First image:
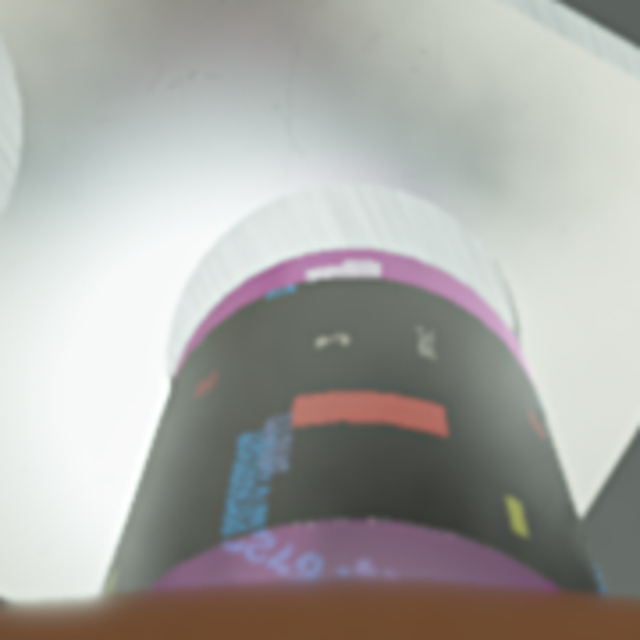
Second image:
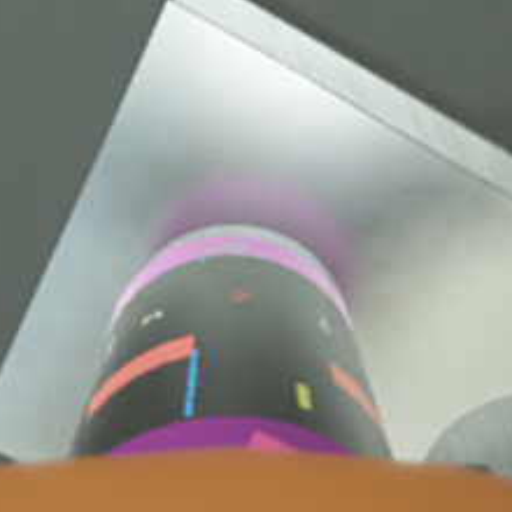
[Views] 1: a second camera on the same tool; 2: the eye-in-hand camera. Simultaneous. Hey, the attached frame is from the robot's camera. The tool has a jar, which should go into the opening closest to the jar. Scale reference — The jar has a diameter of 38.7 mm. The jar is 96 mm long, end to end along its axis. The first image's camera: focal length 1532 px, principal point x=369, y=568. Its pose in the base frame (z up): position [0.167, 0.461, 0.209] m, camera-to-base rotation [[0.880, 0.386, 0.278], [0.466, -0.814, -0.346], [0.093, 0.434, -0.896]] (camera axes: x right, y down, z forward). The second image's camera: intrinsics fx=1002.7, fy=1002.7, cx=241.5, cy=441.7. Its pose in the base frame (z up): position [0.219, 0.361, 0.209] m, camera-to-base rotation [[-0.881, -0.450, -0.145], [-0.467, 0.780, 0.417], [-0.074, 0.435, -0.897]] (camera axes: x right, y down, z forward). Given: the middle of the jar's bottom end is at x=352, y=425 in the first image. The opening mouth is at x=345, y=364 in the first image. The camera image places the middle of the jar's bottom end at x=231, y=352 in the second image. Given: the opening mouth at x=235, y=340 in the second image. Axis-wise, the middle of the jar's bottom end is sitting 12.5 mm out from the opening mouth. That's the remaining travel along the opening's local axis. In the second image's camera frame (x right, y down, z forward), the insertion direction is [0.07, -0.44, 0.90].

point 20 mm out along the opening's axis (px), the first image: x=361, y=427
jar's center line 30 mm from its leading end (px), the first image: x=352, y=547
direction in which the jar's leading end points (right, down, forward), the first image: [-0.01, -0.44, 0.90]
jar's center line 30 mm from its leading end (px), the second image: x=230, y=432
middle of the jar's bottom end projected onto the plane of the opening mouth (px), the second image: x=237, y=326
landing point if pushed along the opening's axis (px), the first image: x=343, y=386
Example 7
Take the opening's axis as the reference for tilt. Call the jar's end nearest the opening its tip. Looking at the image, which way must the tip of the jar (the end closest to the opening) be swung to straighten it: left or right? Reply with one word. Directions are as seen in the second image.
right
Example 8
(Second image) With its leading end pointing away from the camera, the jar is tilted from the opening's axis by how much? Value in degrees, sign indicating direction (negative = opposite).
+1
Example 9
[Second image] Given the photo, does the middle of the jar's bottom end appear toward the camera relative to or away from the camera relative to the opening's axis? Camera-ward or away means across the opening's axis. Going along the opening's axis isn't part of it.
toward
